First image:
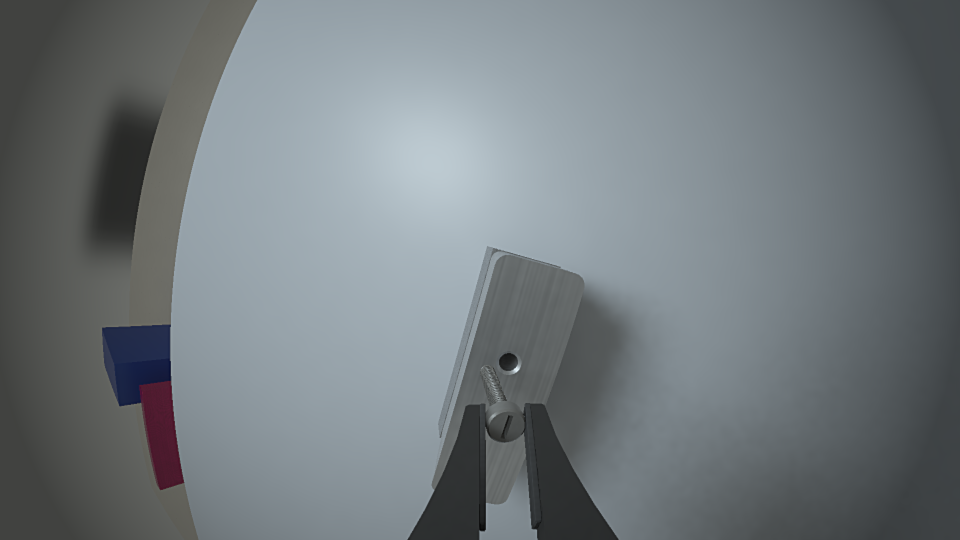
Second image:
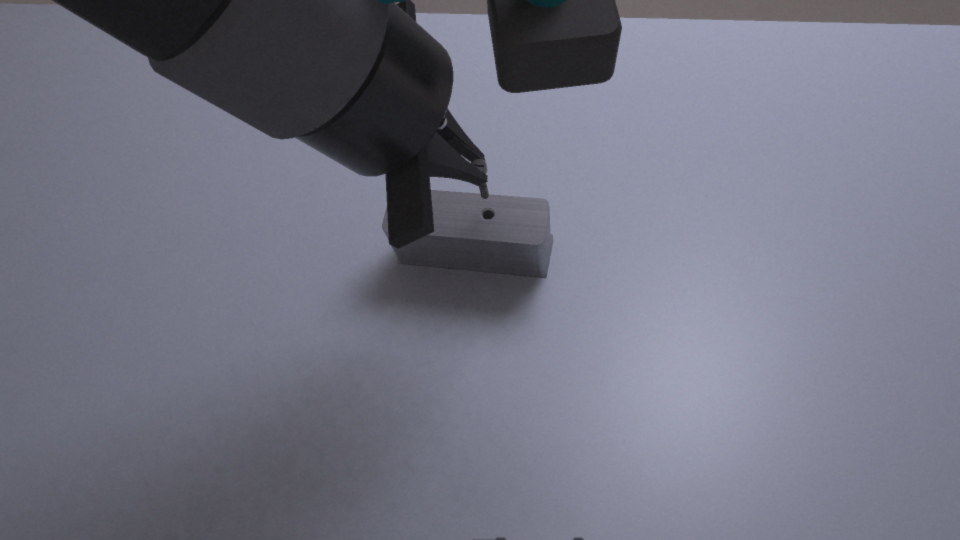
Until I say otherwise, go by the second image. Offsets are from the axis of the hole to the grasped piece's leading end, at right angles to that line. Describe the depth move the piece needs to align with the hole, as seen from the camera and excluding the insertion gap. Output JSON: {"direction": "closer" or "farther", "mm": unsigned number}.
{"direction": "closer", "mm": 6}
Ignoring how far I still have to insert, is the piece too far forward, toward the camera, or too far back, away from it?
It's too far back.
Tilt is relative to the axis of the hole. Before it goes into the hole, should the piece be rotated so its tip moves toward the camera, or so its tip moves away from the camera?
It should be rotated so its tip moves toward the camera.
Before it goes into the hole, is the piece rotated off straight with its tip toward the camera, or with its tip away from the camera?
It's rotated with its tip away from the camera.
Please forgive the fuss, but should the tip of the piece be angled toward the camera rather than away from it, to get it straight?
Yes
